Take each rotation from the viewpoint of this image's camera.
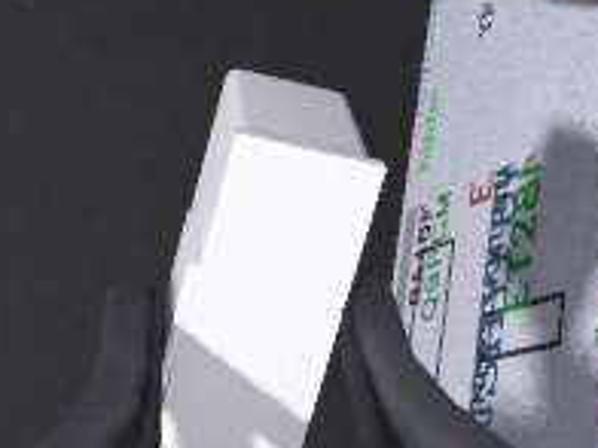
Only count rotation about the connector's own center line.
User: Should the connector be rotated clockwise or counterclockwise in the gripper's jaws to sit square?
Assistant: Counterclockwise
